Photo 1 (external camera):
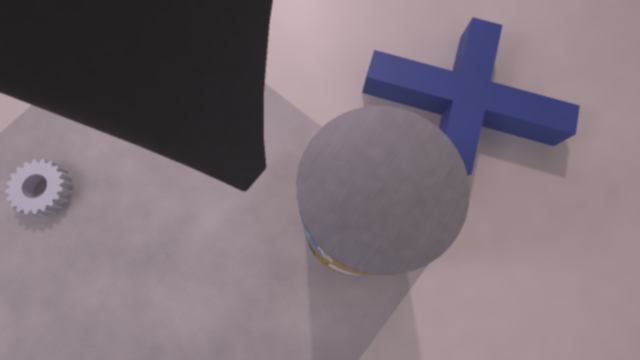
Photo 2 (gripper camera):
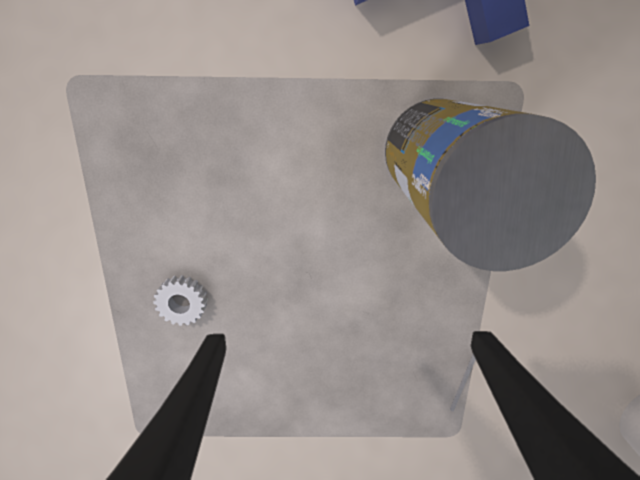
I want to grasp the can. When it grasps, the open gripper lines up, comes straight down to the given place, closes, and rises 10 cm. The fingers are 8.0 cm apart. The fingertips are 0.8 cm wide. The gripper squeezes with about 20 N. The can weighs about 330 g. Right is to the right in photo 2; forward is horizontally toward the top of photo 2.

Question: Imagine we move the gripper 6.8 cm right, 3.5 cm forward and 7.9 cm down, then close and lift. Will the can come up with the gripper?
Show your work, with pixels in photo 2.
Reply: Open fingertips: (397, 178) and (565, 177)
Their height above the table: 9.2 cm
Way in: clear.
The fingers overlap it by 3.0 cm from their tips.
Width at the pads: 6.5 cm
Once gripped, the pads press on it head-on.
Weight: about 330 g
Center of mass: (462, 167), 0.2 cm horizontally from the middle of where it's gripped
The pads can hold that.
Answer: Yes.

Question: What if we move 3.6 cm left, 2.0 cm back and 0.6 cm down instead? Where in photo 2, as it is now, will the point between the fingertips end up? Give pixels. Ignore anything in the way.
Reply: (245, 377)

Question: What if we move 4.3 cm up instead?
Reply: (363, 456)

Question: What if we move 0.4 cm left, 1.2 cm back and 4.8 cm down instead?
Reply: (330, 299)

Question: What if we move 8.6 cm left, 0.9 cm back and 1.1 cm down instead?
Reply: (105, 343)

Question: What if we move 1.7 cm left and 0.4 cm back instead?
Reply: (297, 351)

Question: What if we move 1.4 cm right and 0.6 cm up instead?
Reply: (396, 352)

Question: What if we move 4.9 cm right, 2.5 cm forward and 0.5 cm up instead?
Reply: (518, 278)

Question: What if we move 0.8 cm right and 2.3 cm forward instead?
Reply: (375, 278)
